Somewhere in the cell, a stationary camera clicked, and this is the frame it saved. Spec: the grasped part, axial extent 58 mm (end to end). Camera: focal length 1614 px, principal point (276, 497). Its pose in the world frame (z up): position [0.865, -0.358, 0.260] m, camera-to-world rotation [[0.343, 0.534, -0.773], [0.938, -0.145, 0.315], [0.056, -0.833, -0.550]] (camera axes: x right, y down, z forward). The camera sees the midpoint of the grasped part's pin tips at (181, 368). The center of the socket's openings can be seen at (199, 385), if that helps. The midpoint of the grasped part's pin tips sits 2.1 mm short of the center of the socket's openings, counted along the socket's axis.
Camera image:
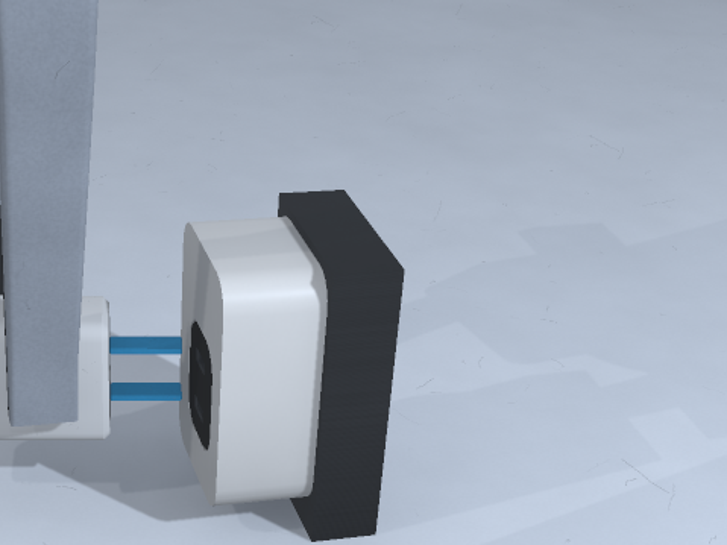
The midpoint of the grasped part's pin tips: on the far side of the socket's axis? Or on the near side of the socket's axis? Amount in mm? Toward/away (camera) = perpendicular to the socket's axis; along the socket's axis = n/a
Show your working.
Tip at (181, 368), socket at (199, 385)
Gap along the axis ≈ 2.1 mm
Pushed straight in, it lands at (190, 368)
Its miss has a component of 7.6 px to the far side
Scale that way ≈ 0.88 px/mm
Offset = 7.6 / 0.88 = 8.6 mm
Answer: far side, 8.6 mm

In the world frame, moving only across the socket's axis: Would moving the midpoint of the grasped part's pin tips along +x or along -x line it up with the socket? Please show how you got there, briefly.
Move toward the bottom of the picture ≈ 4.3 mm, along [0.50, -0.04, -0.87]
Move to the far side ≈ -8.7 mm, along [-0.86, 0.07, -0.50]
x: 4.3 × 0.5 + -8.7 × -0.86 = 9.6 mm
Answer: +x

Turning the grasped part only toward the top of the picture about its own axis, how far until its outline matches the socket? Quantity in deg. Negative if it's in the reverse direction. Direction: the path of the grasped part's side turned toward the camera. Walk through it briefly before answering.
Across its tip, its midline runs from (181, 394) to (182, 342)
Matched to the socket, that would run from (181, 394) to (182, 342)
So it's rolled about 0°
Answer: 0

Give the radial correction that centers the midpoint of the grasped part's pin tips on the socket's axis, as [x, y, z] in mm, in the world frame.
[9.6, -0.8, 0.6]

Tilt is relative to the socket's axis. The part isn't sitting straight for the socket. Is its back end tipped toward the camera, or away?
Away

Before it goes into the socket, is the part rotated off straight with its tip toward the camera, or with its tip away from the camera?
It's rotated with its tip toward the camera.

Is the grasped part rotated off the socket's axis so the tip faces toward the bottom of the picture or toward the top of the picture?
down

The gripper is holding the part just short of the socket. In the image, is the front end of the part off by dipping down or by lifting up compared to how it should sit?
down

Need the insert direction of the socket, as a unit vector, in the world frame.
[0.08, 1.00, 0.00]

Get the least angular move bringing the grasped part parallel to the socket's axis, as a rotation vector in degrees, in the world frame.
[-1, 0, 11]

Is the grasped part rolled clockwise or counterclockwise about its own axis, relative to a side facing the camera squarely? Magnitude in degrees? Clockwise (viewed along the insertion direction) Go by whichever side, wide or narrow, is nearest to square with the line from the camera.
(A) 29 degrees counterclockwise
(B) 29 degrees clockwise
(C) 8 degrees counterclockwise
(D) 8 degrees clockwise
B

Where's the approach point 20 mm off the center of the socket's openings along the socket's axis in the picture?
(115, 392)

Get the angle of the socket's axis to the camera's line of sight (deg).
78 degrees

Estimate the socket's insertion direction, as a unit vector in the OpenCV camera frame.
[0.96, -0.10, 0.25]
